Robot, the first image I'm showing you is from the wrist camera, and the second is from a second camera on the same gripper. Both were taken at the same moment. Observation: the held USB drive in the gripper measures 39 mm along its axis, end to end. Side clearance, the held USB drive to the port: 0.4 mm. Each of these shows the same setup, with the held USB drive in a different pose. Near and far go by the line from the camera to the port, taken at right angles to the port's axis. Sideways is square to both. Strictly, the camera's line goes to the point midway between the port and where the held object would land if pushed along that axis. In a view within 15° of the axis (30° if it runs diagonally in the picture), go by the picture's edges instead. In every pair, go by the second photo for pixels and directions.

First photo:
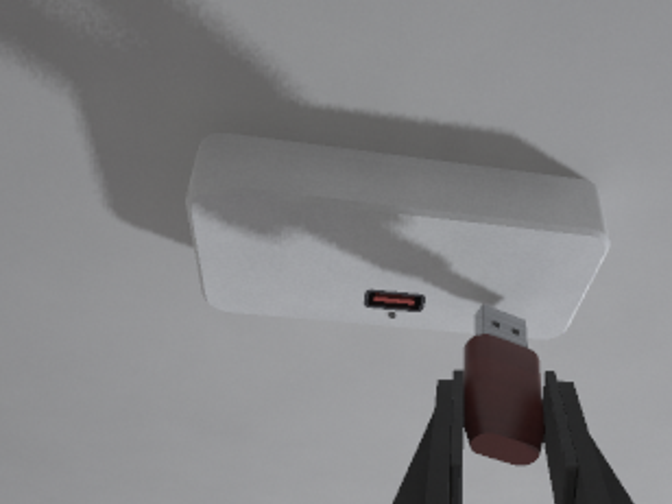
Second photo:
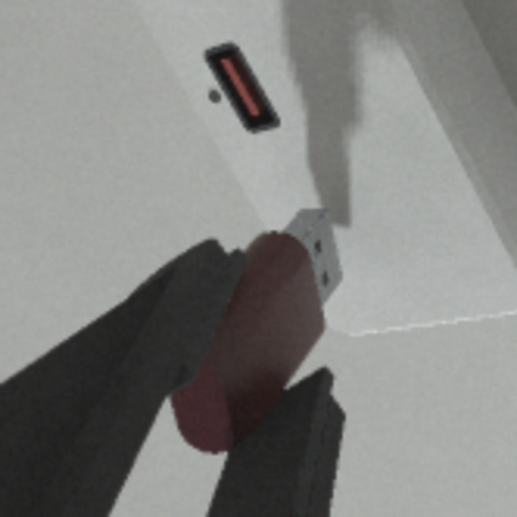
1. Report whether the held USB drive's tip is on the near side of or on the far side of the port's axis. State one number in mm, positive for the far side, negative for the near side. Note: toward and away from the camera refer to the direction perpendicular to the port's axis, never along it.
9
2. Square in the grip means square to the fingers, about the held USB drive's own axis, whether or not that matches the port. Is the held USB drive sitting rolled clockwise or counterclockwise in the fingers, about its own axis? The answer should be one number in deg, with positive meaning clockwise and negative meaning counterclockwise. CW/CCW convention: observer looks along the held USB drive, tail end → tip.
26
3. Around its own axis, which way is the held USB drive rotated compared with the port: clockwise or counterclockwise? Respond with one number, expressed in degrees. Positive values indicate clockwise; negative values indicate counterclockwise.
16
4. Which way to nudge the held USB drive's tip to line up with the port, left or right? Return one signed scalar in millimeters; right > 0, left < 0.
-24
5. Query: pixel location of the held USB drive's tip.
[322, 243]
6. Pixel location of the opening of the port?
[242, 88]
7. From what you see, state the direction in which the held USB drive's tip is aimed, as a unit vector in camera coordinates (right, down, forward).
[0.30, -0.41, 0.86]

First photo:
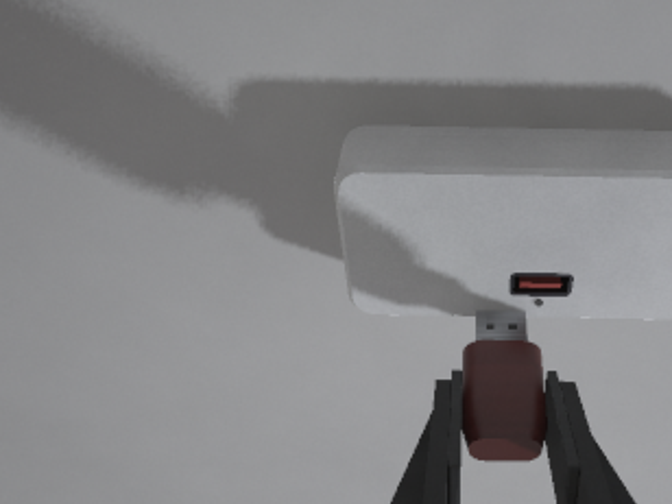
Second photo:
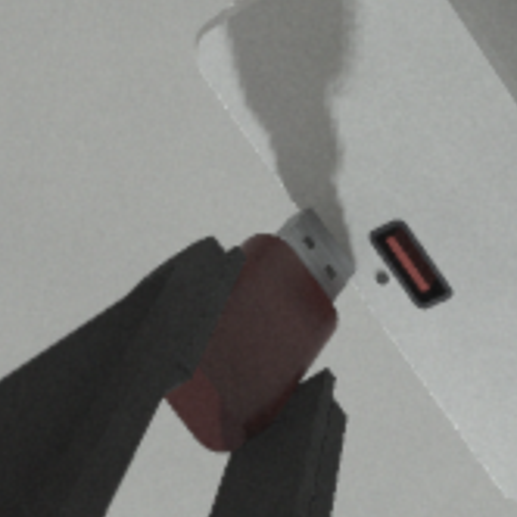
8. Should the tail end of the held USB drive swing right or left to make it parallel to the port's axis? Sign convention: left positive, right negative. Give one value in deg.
0
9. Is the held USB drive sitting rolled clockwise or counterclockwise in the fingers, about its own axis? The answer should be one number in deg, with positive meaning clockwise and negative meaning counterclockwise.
0
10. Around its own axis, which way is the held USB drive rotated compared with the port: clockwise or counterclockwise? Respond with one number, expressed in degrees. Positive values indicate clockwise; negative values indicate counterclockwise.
0
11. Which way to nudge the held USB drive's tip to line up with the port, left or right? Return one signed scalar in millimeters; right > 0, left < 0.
12
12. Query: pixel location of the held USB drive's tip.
[323, 243]
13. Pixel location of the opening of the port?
[410, 264]
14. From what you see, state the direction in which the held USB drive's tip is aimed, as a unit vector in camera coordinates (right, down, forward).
[0.31, -0.41, 0.86]
